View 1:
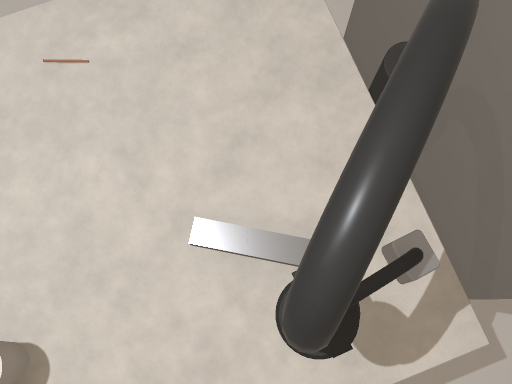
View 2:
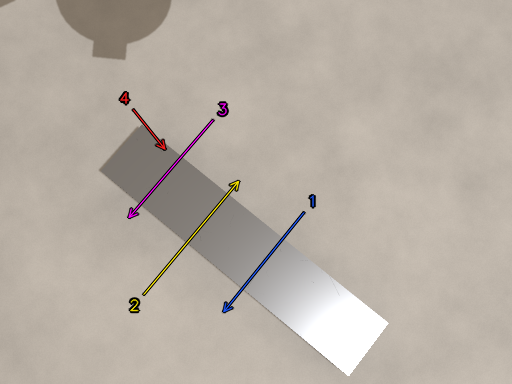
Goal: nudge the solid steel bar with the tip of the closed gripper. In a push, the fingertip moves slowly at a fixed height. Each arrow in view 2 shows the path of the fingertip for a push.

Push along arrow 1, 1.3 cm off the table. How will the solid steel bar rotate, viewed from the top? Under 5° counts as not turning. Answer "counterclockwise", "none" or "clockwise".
clockwise
